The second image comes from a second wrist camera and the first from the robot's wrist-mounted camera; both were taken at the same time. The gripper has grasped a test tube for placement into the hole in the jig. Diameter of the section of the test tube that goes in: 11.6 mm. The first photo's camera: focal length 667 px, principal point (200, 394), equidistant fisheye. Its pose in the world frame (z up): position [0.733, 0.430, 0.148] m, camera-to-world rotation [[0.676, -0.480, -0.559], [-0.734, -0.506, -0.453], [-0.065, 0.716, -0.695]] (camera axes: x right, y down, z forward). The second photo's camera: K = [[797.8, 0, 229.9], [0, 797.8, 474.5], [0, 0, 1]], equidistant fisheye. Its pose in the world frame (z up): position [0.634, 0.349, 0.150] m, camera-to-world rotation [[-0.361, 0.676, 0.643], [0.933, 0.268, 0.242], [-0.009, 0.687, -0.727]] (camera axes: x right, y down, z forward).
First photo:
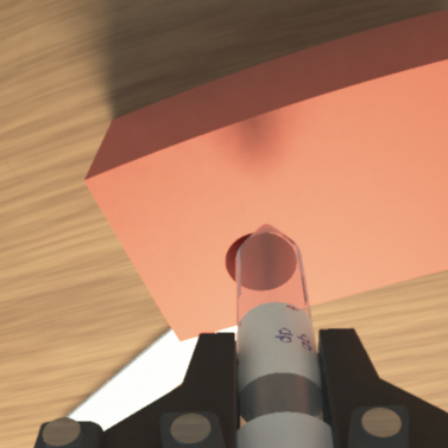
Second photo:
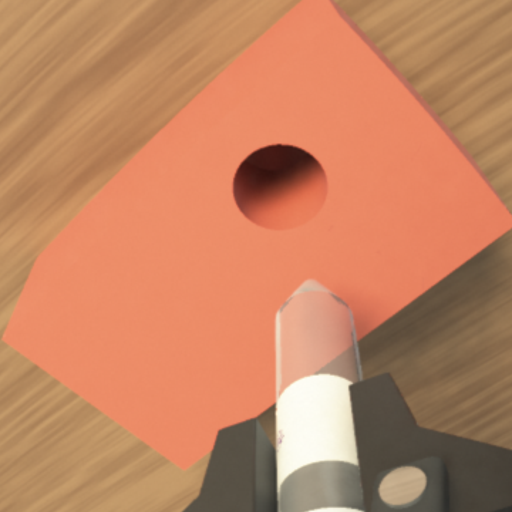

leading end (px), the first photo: (266, 230)
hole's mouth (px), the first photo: (261, 262)
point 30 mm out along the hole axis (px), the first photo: (261, 358)
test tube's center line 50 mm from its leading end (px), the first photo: (282, 430)
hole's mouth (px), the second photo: (280, 188)
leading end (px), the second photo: (311, 287)
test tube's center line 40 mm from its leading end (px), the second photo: (326, 464)
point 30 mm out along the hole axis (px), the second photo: (290, 279)
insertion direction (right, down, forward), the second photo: [0.01, -0.69, 0.73]
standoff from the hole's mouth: 9.4 mm
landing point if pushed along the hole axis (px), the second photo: (306, 259)
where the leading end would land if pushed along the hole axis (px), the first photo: (265, 205)

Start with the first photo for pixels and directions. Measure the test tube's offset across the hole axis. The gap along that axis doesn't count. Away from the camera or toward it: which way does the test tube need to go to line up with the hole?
away

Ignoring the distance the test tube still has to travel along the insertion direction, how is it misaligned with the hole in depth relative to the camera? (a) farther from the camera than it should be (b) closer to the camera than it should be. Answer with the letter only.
b

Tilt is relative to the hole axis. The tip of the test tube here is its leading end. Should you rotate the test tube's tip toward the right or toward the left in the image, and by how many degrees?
Toward the right, 2°

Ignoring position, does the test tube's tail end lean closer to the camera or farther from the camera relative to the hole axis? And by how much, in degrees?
closer, 1 degree
